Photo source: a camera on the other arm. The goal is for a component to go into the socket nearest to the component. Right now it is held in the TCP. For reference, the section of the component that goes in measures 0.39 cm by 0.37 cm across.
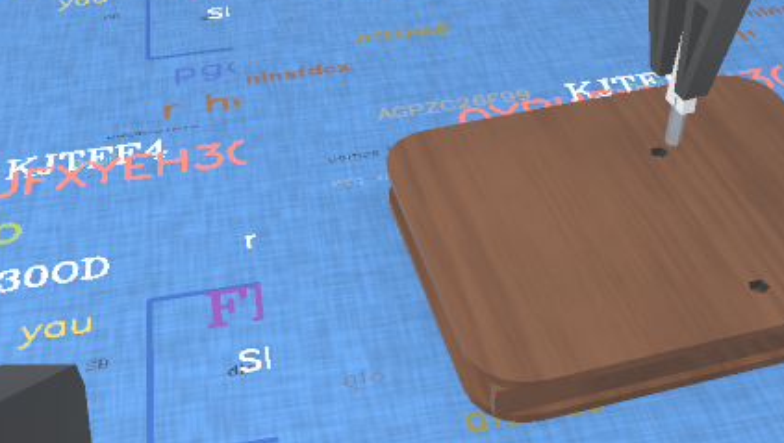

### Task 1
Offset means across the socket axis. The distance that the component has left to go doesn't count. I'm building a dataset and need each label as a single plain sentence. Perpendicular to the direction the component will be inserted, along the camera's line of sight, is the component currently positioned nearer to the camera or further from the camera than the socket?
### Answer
It is positioned further from the camera.

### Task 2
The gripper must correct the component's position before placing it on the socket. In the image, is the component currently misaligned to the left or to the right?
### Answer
To the right
